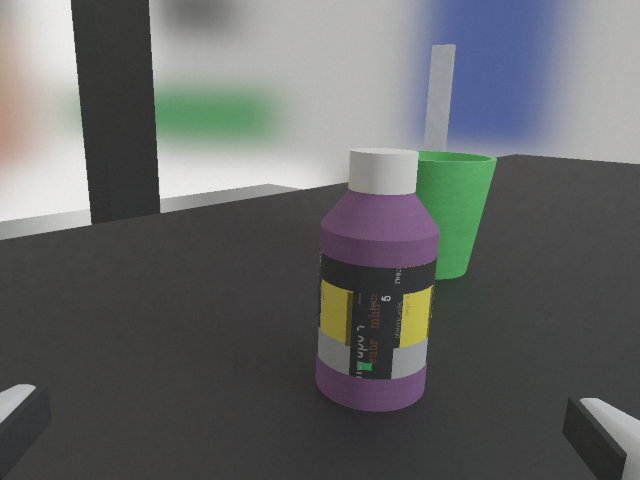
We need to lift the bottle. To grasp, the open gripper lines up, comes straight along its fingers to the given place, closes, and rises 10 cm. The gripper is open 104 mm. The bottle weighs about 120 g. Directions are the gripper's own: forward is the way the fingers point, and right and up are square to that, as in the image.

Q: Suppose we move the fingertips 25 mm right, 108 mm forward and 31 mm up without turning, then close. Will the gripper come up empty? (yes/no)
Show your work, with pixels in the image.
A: Open fingertips: (246, 177) and (508, 184)
Their height above the table: 94 mm
Way in: clear.
The fingers overlap it by 4 mm from their tips.
They only catch its edge, so the first finger pushes it aside.
Answer: yes

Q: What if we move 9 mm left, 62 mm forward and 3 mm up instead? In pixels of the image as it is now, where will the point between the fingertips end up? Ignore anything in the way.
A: (284, 285)

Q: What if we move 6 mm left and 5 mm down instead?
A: (281, 427)
